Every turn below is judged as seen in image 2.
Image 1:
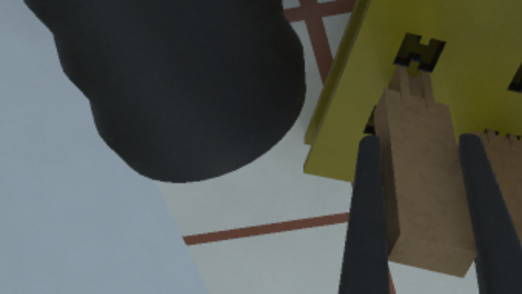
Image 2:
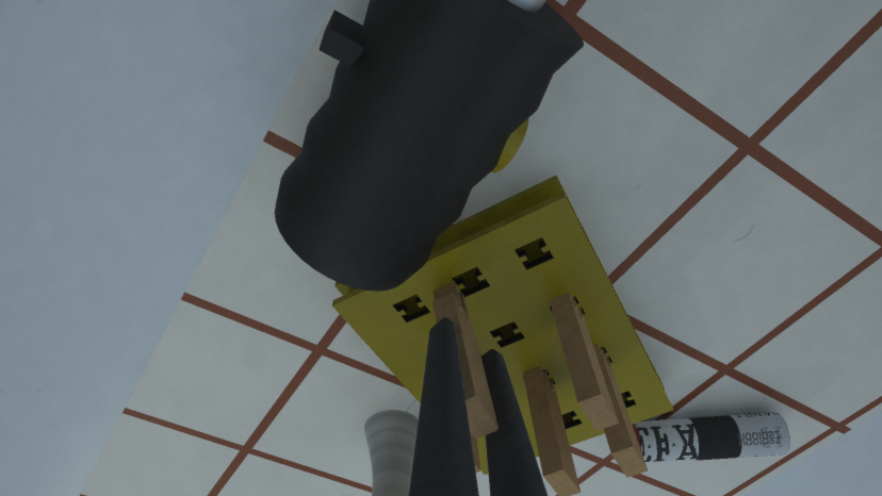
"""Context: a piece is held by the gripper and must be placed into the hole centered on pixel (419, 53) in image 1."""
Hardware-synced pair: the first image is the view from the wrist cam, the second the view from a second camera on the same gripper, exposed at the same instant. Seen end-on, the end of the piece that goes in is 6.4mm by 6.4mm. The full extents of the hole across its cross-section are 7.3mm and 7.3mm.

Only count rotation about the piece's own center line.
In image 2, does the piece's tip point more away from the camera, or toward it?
Away

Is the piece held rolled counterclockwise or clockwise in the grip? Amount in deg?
Clockwise, 20°

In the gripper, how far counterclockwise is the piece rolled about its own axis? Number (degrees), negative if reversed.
-20
